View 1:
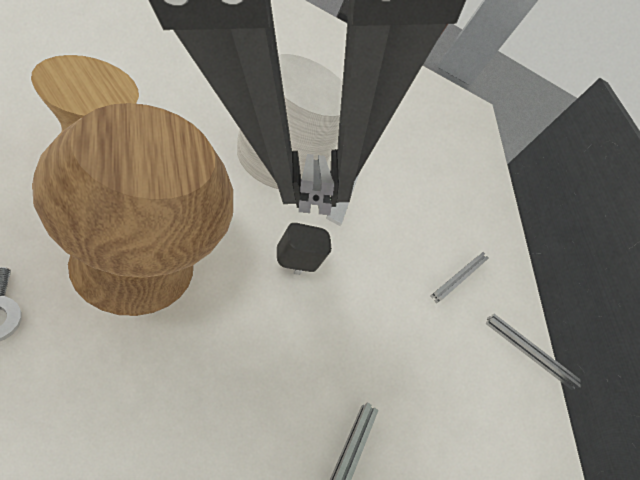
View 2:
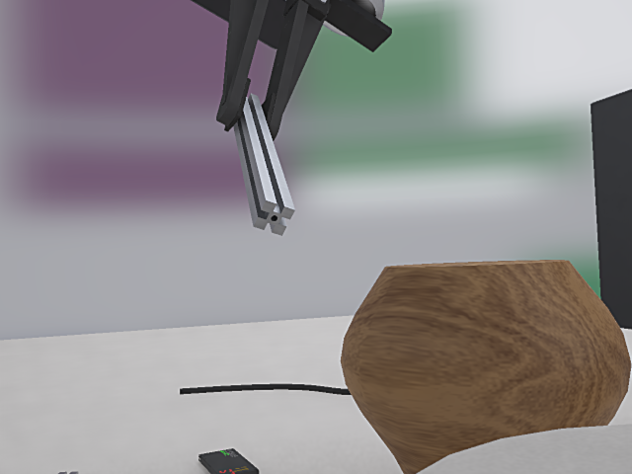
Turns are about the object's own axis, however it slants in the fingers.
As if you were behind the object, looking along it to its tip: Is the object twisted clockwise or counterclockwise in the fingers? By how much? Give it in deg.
clockwise, 8°

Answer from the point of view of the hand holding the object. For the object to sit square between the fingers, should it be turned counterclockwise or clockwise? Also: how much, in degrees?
counterclockwise, 8°

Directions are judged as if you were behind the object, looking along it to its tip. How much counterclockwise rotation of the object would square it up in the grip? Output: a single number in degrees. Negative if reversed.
+8
